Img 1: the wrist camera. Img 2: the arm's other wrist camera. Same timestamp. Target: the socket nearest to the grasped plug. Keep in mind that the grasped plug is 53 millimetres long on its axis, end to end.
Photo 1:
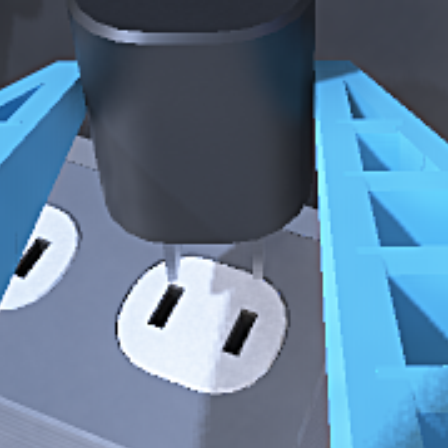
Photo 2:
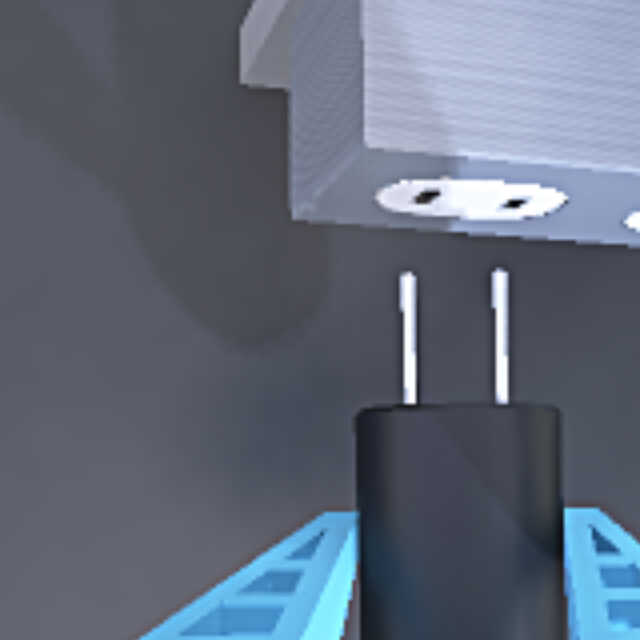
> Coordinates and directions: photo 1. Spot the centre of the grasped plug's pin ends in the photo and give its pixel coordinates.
(217, 263)
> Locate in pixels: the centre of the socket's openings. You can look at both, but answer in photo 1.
(203, 318)
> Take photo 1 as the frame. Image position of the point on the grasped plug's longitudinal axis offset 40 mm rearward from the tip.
(199, 62)
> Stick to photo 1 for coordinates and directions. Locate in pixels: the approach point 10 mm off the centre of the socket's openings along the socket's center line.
(199, 278)
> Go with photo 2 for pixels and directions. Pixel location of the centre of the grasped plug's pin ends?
(454, 275)
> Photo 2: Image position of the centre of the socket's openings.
(470, 200)
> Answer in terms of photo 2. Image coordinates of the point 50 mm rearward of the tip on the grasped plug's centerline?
(463, 631)
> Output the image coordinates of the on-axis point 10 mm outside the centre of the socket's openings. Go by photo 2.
(471, 273)
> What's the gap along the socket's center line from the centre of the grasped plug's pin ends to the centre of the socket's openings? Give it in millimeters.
9.8 mm
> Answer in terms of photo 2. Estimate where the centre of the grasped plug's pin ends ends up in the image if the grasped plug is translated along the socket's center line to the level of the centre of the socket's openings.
(454, 205)
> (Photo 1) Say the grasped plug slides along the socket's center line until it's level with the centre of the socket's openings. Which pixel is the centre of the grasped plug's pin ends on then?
(219, 302)
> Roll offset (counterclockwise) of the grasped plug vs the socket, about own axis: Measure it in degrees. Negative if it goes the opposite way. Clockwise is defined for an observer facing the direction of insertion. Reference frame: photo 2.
21
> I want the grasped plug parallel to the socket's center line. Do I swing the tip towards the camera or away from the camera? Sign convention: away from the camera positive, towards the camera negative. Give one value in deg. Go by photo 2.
0
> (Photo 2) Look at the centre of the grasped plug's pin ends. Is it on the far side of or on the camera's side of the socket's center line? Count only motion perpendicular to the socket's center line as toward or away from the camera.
far side
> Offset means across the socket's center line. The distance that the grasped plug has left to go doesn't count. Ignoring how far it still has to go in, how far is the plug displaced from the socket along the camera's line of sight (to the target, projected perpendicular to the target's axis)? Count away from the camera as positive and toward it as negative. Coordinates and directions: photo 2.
+2.8 mm
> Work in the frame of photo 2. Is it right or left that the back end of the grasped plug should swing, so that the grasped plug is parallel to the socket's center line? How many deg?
left, 1°
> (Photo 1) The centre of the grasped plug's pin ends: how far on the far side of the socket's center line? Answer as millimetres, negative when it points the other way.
2.4
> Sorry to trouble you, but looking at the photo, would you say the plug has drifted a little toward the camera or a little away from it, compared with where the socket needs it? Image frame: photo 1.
away
